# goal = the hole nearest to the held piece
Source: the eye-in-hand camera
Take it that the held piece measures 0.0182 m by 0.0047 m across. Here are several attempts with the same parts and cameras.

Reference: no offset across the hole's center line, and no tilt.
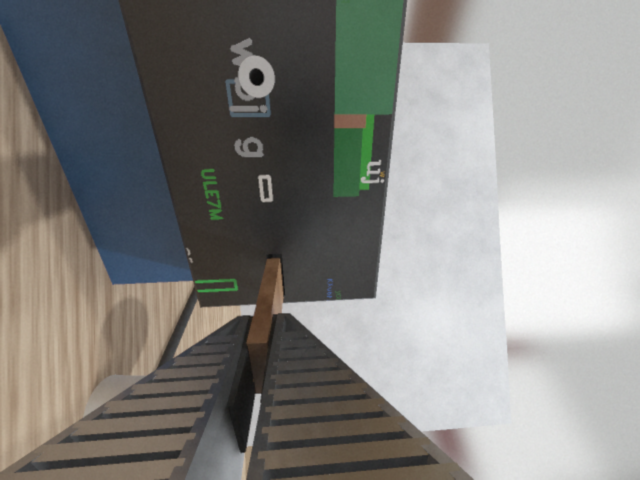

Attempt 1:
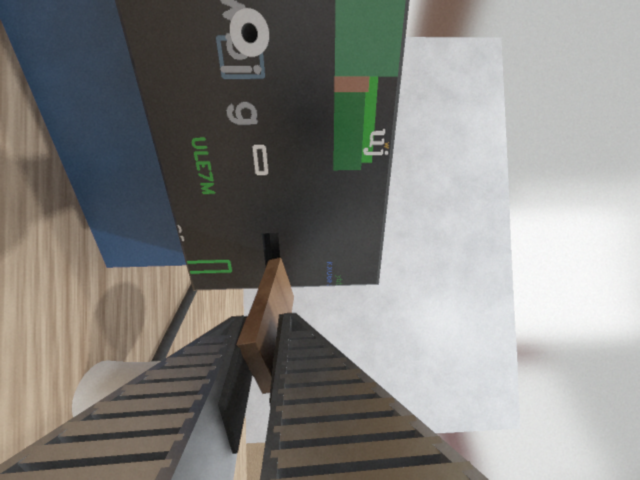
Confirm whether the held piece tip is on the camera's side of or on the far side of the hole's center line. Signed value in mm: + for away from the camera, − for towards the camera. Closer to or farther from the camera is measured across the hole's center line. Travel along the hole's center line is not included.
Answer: 8.4

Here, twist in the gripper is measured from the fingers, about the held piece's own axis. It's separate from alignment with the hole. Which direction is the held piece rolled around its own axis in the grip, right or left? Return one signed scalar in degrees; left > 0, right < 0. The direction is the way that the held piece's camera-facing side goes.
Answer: 13

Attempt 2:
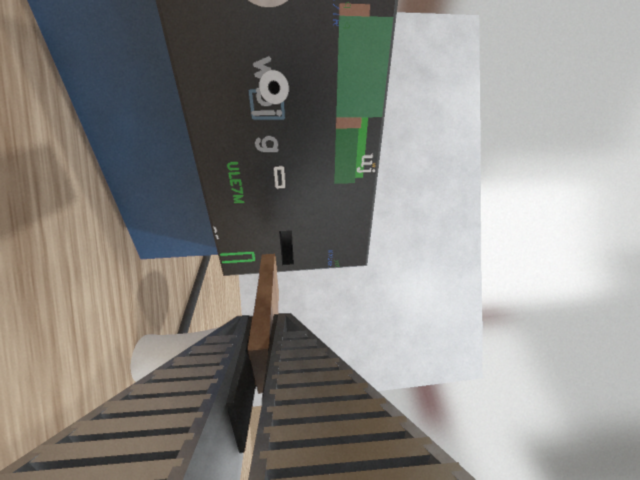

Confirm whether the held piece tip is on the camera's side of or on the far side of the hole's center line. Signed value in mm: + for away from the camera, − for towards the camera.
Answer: -4.7

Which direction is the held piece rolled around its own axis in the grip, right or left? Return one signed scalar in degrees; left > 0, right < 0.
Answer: 0

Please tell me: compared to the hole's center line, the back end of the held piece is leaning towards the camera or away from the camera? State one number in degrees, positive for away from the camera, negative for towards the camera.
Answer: 0

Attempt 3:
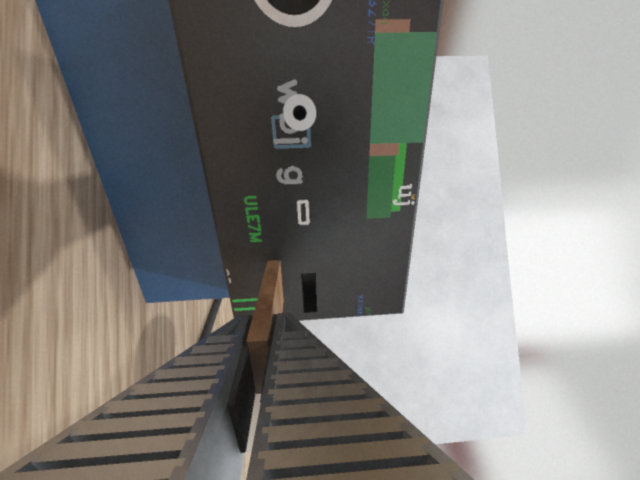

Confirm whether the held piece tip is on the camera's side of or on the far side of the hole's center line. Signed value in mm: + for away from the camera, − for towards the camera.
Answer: -6.7

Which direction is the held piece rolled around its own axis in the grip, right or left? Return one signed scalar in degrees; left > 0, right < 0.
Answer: 0

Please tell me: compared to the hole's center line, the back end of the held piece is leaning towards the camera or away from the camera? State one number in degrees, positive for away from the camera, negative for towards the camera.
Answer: 0

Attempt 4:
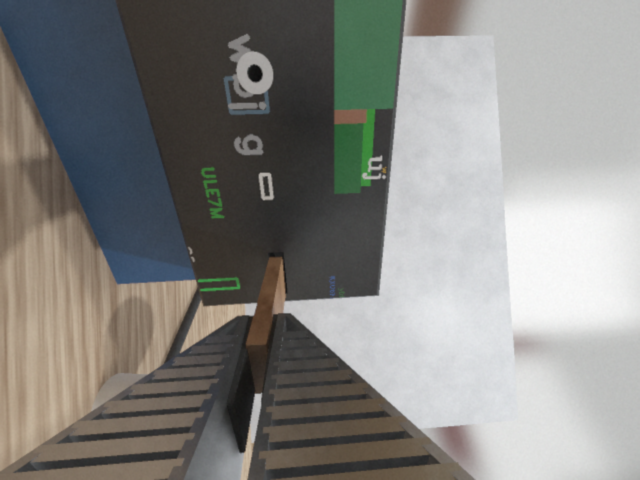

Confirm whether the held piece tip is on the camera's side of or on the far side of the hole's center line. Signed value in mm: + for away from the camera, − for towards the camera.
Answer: 0.1

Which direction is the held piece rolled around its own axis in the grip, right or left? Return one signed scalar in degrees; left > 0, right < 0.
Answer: 0

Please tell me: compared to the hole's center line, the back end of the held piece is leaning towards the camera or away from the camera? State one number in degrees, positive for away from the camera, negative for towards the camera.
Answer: 1

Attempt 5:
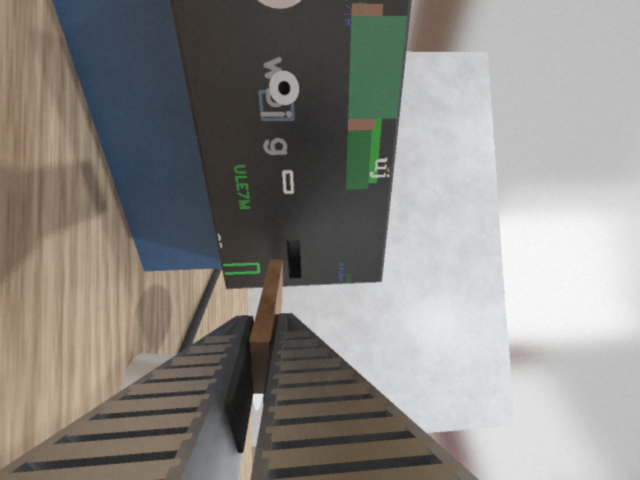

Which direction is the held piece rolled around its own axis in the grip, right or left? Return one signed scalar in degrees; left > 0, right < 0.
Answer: -4

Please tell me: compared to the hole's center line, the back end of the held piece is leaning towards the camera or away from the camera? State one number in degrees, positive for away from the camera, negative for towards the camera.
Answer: 0

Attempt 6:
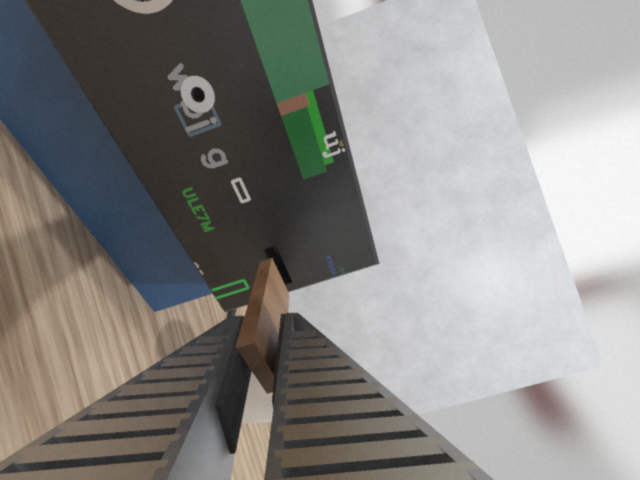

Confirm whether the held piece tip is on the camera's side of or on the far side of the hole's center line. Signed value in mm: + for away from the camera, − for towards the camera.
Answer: -0.5

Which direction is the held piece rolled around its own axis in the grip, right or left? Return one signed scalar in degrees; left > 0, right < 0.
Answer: 17

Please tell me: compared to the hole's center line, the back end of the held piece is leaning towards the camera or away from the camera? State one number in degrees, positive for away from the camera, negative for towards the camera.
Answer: 0

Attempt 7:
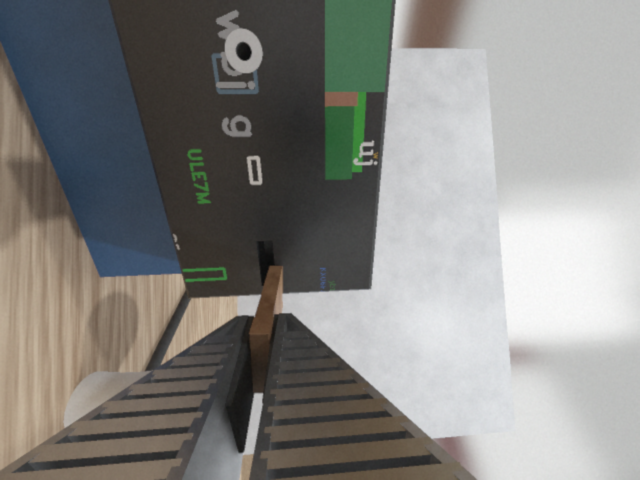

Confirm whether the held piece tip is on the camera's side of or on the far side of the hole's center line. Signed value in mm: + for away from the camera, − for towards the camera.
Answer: 8.7

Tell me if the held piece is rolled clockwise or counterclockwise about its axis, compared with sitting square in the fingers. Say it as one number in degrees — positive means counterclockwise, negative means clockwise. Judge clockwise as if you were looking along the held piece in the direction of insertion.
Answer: -3

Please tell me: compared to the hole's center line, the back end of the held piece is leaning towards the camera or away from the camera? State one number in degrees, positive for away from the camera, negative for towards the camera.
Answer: -6
